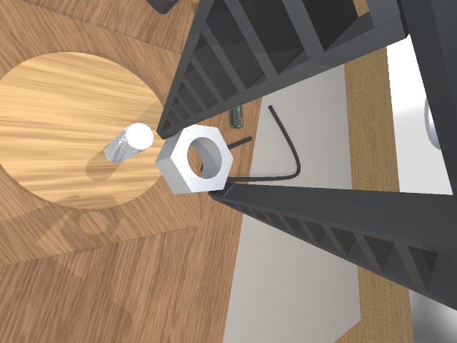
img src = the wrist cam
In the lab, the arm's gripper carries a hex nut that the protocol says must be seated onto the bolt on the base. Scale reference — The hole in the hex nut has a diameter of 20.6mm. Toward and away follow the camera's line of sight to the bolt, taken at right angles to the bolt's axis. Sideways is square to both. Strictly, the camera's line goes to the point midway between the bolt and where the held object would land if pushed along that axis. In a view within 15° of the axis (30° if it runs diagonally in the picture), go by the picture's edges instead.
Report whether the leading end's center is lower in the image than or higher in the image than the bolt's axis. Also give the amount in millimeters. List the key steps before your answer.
Leading end at (187, 163), bolt at (140, 136)
Gap along the axis ≈ 48.6 mm
Pushed straight on, it lands at (153, 171)
Its miss has a component of 37.9 px toward the bottom of the picture
Scale that way ≈ 1.47 px/mm
Offset = 37.9 / 1.47 = 25.8 mm
So: 25.8 mm lower
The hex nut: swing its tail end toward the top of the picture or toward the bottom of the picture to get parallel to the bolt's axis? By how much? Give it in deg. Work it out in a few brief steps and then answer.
Leading end at (187, 163)
10 mm back along its center line: (197, 160)
If it were straight, that would be at (196, 160)
The difference has a component of 0.2 px toward the top of the picture
At about 1.97 px/mm, that's 0.2 / 1.97 = 0.1 mm
Its tail end leans asin(0.1 / 10) = 1° that way, so its leading end points toward the bottom of the picture
So: 1 degree down
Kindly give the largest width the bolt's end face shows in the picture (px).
28
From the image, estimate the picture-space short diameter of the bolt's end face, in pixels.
24
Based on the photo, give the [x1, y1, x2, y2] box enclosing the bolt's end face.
[126, 123, 153, 149]
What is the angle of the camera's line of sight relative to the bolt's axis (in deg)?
22
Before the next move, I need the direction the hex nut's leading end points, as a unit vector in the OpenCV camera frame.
[-0.66, 0.12, 0.74]
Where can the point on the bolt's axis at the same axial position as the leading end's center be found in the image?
(170, 116)
